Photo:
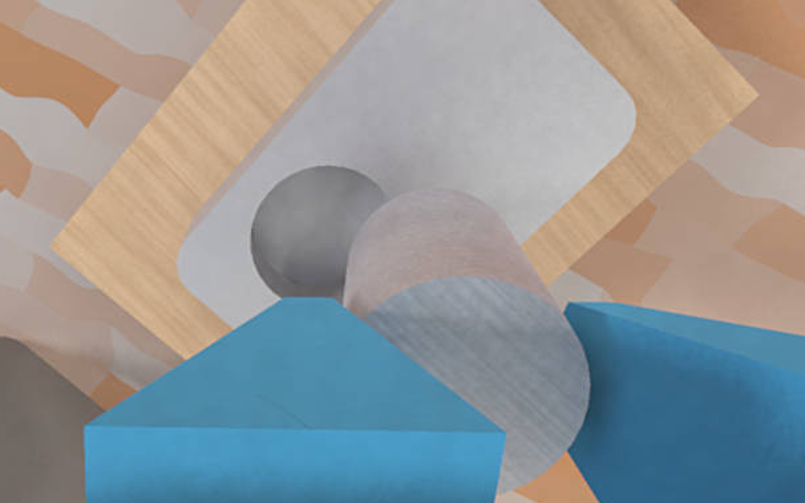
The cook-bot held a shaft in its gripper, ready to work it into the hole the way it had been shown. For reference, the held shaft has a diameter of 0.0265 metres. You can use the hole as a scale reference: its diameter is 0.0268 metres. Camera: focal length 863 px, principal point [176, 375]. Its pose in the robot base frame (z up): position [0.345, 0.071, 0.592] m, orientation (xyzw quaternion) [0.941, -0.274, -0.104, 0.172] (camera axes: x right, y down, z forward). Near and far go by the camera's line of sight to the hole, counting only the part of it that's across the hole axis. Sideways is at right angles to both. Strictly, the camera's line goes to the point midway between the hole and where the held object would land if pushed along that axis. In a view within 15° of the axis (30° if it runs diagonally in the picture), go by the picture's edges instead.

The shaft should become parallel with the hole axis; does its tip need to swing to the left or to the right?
Left

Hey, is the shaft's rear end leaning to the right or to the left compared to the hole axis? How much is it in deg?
6° left

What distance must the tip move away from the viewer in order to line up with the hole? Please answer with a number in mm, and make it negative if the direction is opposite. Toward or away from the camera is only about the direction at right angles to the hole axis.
-8

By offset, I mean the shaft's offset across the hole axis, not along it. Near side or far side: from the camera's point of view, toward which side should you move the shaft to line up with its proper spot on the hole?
Near side

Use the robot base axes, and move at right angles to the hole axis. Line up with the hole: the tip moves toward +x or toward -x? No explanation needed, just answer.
-x

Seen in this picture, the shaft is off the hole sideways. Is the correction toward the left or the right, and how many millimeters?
Toward the left, 14 mm

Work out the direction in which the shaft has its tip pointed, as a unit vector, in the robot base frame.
[0.09, -0.06, -0.99]

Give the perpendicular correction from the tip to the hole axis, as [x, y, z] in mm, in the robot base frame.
[-13.2, 9.3, 0.0]

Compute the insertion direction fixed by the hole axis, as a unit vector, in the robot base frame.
[0.00, 0.00, -1.00]

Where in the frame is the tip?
[430, 270]

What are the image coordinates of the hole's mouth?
[324, 240]

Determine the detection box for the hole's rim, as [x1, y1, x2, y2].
[250, 165, 398, 310]

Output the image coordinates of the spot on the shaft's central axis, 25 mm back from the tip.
[441, 319]

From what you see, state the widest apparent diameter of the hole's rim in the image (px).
151

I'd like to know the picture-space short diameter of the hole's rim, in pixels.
143

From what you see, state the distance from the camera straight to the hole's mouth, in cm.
16.1 cm

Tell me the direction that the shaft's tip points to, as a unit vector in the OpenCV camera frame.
[0.21, -0.38, 0.90]

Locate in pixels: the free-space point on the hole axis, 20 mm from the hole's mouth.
[331, 269]

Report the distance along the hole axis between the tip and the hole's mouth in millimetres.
Hard to tell from nearly end-on: probably 10 to 27 mm. A side view would help.

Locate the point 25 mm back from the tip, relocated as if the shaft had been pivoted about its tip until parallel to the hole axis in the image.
[462, 319]

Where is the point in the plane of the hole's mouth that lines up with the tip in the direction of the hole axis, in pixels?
[414, 245]
